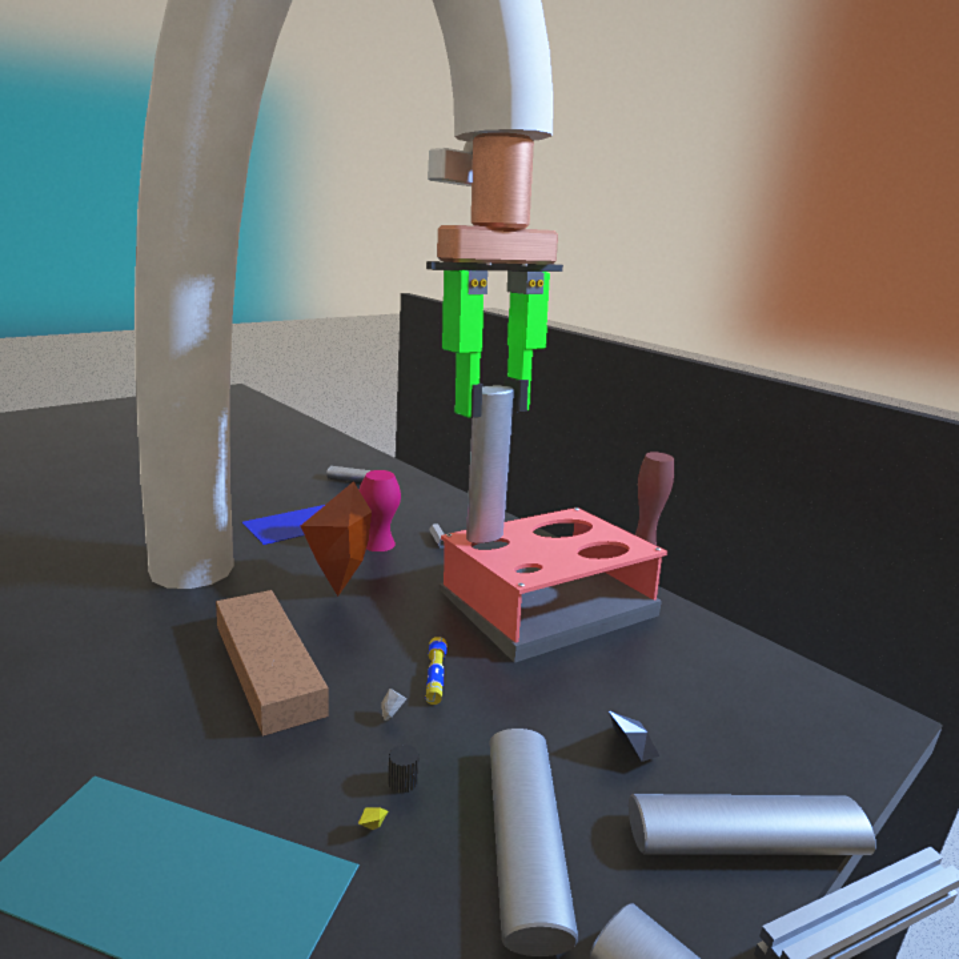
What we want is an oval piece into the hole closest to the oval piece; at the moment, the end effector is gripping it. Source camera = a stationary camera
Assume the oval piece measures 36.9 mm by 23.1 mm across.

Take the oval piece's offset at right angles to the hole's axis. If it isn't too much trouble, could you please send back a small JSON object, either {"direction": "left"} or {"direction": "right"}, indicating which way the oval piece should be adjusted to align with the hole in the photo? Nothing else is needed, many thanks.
{"direction": "right"}

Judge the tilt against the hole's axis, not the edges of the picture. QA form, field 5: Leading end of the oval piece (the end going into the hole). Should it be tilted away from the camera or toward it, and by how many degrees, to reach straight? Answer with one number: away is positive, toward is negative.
-3°

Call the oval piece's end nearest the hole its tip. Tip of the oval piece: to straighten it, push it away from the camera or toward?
Toward

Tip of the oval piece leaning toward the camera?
No
